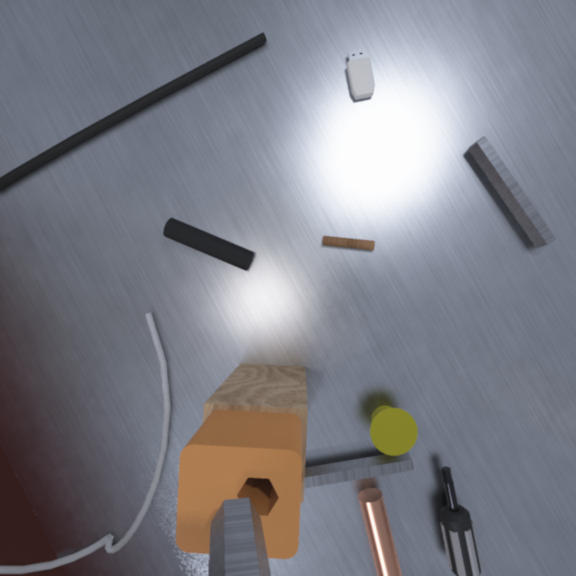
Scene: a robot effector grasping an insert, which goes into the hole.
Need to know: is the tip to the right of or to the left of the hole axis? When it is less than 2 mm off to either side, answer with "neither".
left
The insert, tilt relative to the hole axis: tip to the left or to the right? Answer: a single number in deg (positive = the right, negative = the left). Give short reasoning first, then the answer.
Tip at (235, 518)
20 mm back along its center line: (239, 564)
If it were straight, that would be at (222, 565)
The difference has a component of 16.0 px to the right
At about 3.7 px/mm, that's 16.0 / 3.7 = 4.3 mm
Its tail end leans asin(4.3 / 20) = 12° that way, so its tip points to the left
=> -12
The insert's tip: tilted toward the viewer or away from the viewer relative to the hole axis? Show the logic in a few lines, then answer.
Tip at (235, 518)
20 mm back along its center line: (239, 564)
If it were straight, that would be at (222, 565)
The difference has a component of 4.4 px toward the viewer
At about 3.72 px/mm, that's 4.4 / 3.72 = 1.2 mm
Its tail end leans asin(1.2 / 20) = 3° that way, so its tip points away from the viewer
=> away
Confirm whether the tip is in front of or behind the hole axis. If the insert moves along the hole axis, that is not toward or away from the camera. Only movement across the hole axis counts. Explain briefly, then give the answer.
Tip at (235, 518), hole at (257, 496)
Gap along the axis ≈ 20.8 mm
Pushed straight in, it lands at (246, 484)
Its miss has a component of 9.0 px toward the viewer
Scale that way ≈ 2.6 px/mm
Offset = 9.0 / 2.6 = 3.5 mm
=> in front
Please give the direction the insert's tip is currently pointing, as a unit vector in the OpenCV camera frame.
[-0.20, 0.02, 0.98]
